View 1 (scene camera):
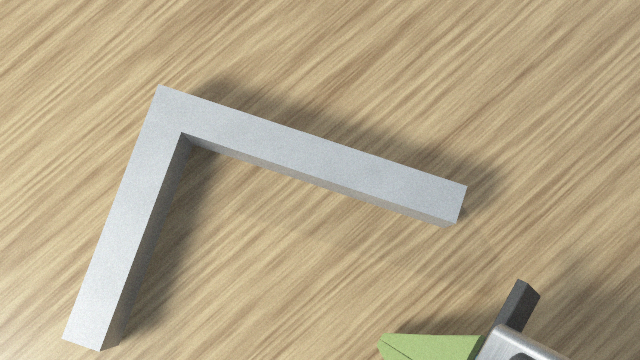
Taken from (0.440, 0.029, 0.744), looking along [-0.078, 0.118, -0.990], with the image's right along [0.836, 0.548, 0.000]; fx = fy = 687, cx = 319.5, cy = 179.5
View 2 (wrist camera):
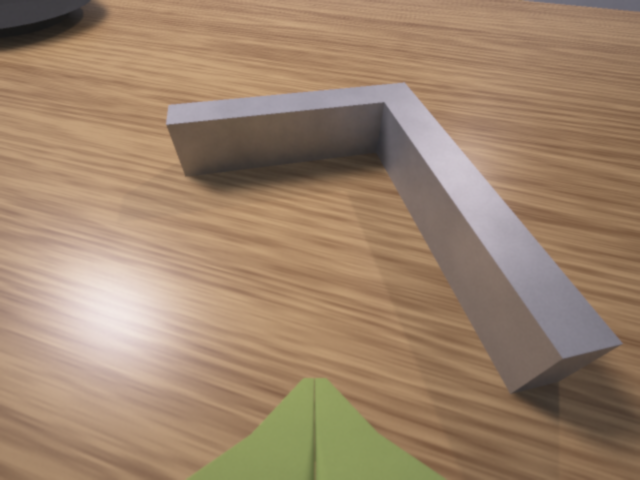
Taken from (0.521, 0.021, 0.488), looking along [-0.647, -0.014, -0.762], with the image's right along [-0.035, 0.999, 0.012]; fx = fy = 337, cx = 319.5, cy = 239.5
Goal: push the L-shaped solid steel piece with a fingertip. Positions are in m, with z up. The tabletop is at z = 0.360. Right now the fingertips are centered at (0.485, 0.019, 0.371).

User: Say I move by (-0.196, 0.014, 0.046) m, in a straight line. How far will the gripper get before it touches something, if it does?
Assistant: All the way
